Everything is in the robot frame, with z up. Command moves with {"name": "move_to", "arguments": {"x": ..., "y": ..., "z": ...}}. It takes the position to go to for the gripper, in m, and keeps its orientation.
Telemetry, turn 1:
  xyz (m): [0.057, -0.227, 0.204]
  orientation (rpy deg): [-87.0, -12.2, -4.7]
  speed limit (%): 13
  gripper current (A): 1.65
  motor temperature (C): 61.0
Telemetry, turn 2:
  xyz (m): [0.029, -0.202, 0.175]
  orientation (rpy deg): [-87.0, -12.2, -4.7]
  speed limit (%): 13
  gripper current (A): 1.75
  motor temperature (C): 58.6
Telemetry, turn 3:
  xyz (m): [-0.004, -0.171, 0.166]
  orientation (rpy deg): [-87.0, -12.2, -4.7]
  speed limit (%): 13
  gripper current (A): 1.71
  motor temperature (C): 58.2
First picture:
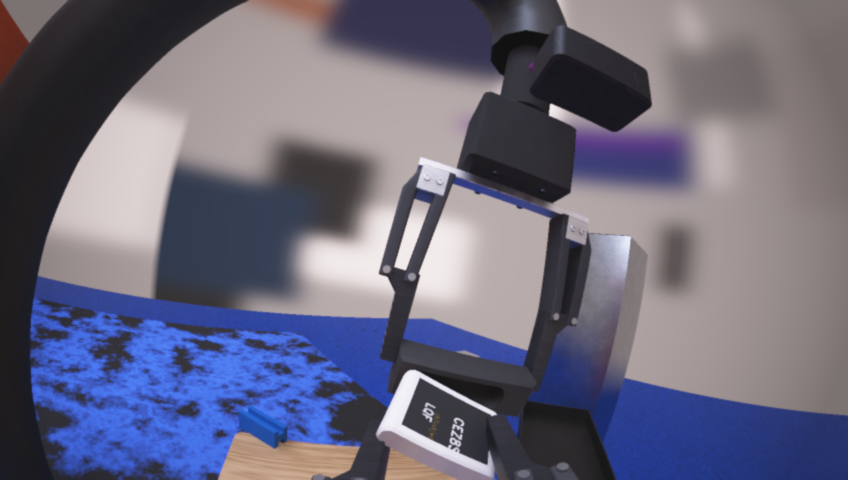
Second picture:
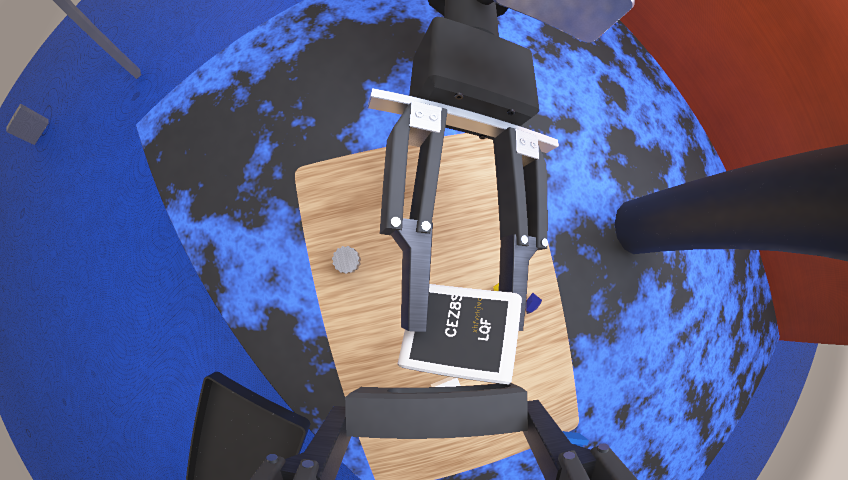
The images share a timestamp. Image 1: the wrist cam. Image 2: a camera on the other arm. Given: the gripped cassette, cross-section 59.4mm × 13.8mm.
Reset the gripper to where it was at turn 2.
{"name": "move_to", "arguments": {"x": 0.029, "y": -0.202, "z": 0.175}}
